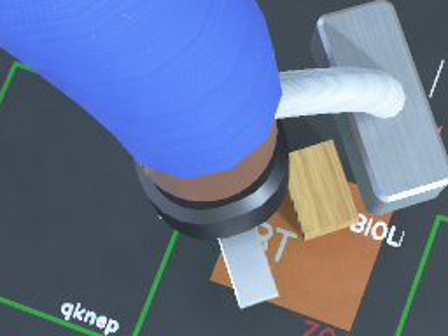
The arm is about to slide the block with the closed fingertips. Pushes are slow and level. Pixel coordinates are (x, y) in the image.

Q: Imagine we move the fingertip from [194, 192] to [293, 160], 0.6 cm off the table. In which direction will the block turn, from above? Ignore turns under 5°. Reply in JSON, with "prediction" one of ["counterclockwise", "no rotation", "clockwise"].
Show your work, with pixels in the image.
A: In the image, it goes mostly right.
The center of mass is at [318, 190].
The push's line passes above the center of mass.
Pushing right, above the center of mass, turns it clockwise.
Answer: {"prediction": "clockwise"}
